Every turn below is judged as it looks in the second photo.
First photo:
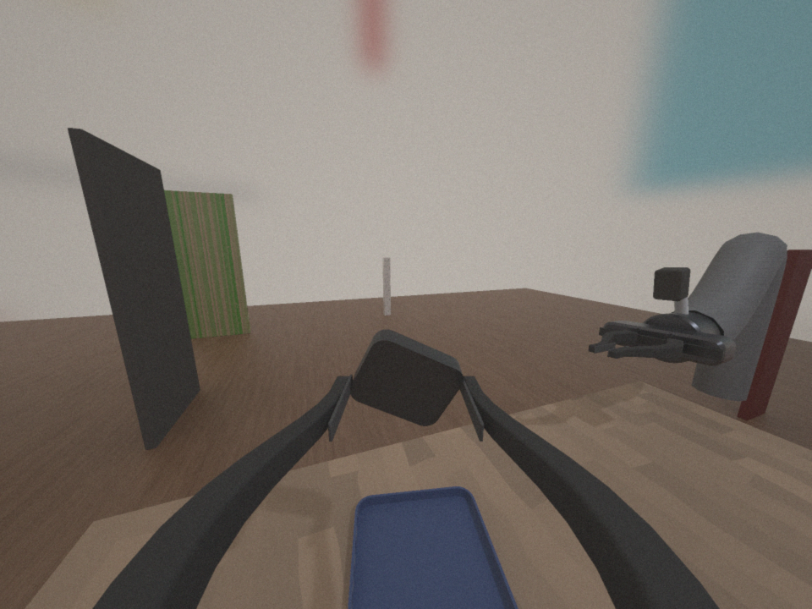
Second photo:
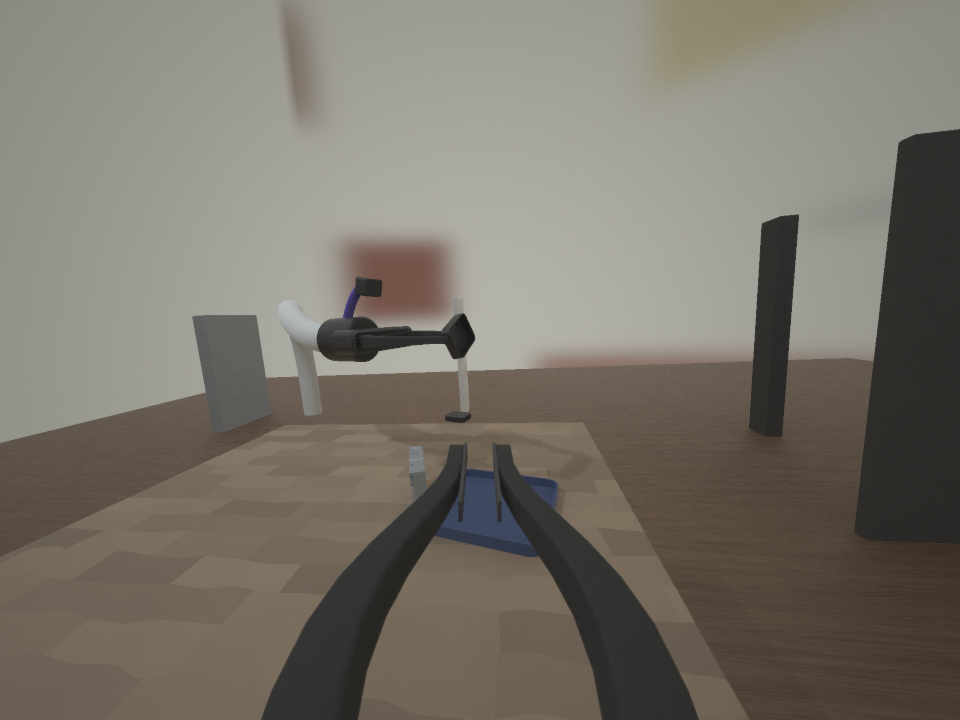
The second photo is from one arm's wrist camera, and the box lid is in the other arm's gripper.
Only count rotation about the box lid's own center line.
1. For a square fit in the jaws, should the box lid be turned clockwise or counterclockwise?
clockwise
